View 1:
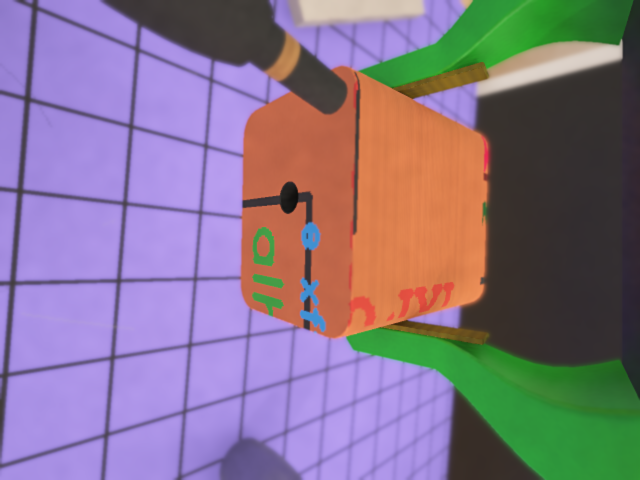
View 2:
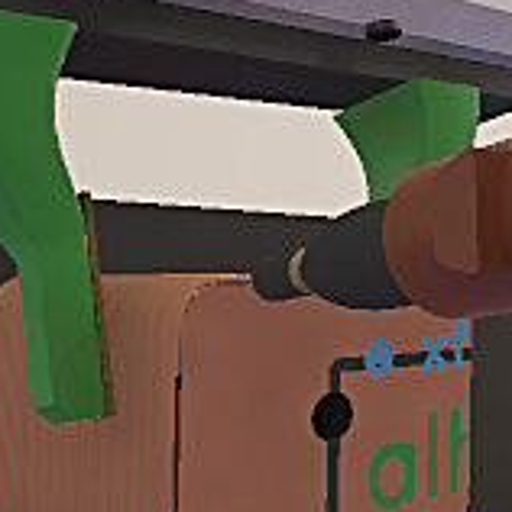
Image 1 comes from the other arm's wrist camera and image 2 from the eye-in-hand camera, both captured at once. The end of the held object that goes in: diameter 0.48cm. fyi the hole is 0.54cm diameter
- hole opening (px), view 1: [288, 197]
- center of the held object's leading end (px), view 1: [333, 97]
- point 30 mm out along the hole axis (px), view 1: [82, 174]
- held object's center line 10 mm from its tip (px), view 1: [276, 53]
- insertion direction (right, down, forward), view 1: [0.75, 0.01, 0.66]
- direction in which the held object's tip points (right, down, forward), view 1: [0.66, 0.17, 0.73]
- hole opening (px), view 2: [332, 416]
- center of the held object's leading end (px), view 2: [272, 279]
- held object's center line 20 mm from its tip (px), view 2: [369, 258]
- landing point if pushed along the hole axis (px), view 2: [247, 279]
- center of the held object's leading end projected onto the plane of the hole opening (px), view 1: [357, 107]
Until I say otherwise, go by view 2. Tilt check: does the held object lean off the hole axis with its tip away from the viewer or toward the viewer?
away
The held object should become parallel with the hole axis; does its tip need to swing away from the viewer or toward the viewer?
toward
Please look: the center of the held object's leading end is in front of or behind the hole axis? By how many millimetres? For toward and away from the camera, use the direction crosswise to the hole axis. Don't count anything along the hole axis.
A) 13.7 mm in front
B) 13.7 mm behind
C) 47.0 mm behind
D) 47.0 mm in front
A
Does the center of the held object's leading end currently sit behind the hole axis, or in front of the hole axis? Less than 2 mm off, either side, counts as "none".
in front
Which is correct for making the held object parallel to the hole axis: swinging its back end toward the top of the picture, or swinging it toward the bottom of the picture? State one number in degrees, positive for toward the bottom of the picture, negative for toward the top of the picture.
5
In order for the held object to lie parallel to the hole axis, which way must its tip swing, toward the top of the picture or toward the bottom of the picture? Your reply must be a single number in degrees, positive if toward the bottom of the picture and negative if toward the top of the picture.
-5
